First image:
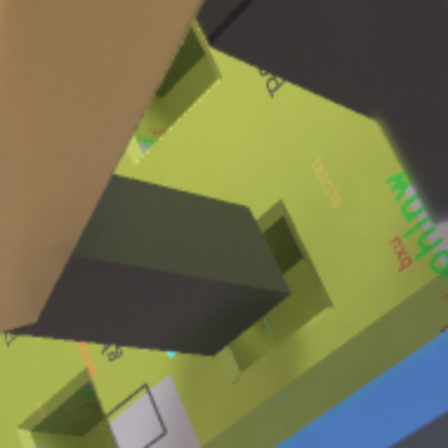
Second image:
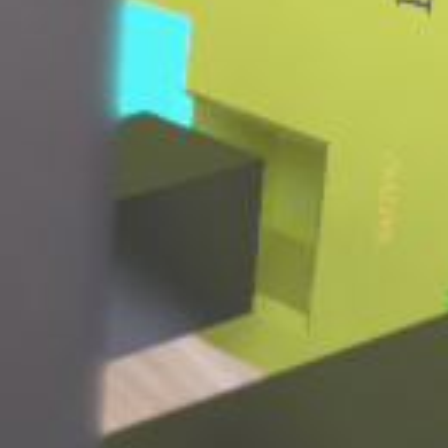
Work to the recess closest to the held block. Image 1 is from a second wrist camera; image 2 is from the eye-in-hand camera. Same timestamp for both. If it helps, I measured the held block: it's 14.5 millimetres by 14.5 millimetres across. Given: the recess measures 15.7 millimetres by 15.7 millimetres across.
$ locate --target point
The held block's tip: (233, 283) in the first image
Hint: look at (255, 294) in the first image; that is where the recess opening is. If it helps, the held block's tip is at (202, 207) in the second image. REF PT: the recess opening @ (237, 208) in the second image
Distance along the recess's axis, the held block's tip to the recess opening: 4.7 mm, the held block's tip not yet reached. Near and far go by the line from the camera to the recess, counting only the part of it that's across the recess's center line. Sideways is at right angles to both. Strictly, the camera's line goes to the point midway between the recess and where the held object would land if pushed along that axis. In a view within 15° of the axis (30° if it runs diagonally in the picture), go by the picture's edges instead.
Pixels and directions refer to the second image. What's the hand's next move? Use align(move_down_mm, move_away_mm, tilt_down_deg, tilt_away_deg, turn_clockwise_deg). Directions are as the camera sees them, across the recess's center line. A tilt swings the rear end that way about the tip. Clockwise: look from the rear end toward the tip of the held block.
align(0.9, 0.5, -1, -2, 0)
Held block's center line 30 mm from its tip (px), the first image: (85, 257)
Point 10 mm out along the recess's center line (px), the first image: (212, 283)
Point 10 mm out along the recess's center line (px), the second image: (158, 229)
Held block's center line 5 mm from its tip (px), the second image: (161, 219)
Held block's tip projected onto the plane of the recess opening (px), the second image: (237, 198)
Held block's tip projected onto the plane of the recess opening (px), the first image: (252, 288)
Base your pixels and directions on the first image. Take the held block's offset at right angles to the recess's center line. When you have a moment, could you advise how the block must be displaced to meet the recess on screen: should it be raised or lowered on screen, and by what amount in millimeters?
Lowered, 0.7 mm
